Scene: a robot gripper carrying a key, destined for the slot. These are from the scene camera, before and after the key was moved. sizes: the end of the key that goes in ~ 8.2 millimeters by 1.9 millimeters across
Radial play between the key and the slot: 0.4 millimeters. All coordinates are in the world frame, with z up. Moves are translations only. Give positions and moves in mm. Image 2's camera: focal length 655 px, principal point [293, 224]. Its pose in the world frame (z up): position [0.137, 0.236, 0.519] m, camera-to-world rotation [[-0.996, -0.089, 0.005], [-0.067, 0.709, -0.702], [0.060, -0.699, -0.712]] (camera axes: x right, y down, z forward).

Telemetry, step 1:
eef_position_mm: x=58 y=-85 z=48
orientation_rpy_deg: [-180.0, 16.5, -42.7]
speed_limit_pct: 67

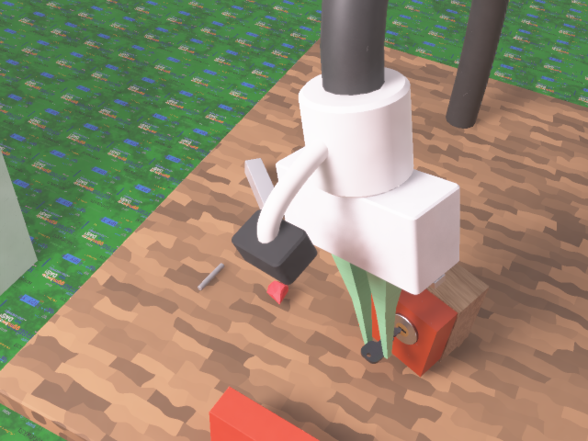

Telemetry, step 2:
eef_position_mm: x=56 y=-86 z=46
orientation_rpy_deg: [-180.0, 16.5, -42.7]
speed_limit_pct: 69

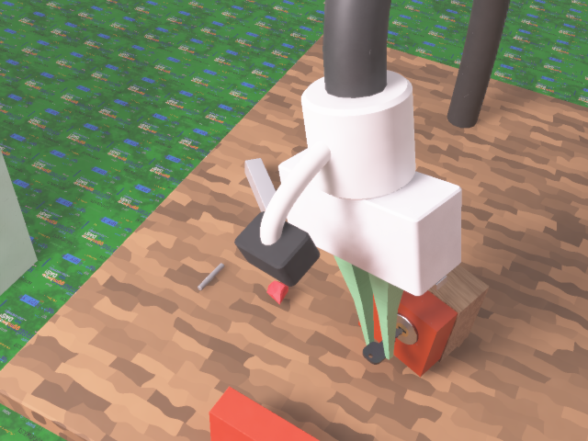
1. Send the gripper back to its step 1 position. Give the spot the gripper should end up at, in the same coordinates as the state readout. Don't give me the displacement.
x=58 y=-85 z=48
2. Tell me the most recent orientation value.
[-180.0, 16.5, -42.7]
